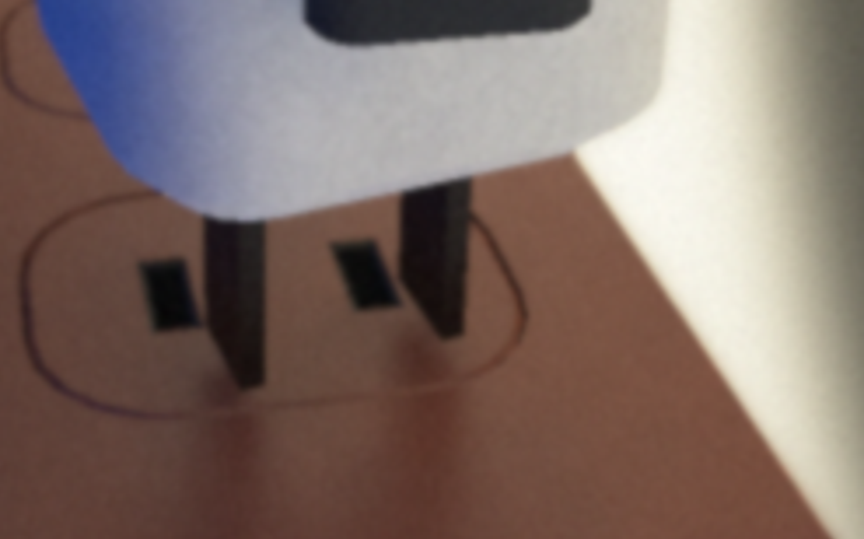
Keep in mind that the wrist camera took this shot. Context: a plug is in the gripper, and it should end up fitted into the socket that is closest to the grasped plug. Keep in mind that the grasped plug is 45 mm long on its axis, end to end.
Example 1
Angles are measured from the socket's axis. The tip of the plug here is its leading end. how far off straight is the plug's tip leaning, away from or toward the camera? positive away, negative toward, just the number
+4°
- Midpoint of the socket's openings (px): (267, 283)
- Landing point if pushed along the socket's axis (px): (333, 351)
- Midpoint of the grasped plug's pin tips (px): (333, 335)
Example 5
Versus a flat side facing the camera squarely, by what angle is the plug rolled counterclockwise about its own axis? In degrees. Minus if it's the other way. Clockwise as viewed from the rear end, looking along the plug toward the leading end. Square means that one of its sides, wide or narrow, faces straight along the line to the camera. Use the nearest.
24
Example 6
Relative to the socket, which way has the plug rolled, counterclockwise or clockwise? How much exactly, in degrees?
11° counterclockwise
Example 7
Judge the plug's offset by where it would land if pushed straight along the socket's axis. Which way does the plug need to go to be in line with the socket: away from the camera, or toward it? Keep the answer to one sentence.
It needs to go away from the camera.
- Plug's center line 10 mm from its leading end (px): (336, 194)
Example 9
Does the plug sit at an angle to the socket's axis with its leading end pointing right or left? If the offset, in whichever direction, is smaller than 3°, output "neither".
neither
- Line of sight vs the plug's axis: 51°
